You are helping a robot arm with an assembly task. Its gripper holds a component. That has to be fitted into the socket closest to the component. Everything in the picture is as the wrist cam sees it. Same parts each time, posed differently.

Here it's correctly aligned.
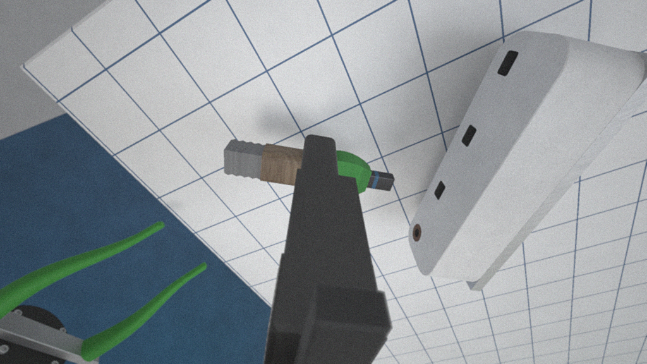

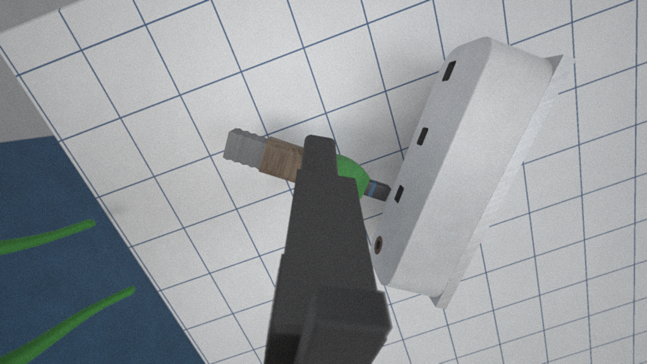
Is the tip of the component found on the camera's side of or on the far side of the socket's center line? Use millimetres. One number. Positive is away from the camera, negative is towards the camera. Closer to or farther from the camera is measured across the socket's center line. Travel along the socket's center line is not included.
-0.2
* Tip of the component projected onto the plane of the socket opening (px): (398, 196)
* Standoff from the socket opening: 7.3 mm

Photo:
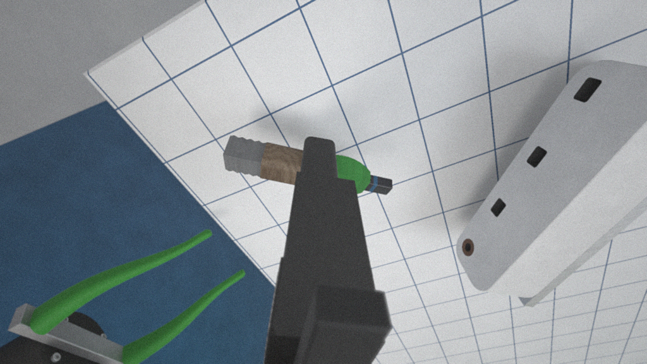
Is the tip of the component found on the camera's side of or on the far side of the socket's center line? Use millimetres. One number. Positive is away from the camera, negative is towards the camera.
3.9
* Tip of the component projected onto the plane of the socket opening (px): (493, 206)
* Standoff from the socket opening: 66.5 mm

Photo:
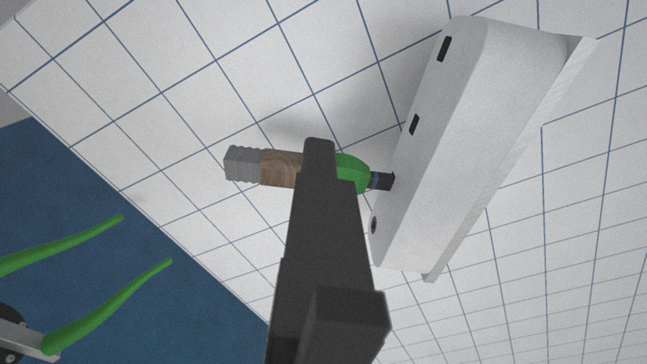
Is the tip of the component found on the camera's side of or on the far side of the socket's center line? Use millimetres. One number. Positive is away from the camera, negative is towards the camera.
-1.4
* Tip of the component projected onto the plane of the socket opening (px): (391, 182)
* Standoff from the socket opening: 0.3 mm
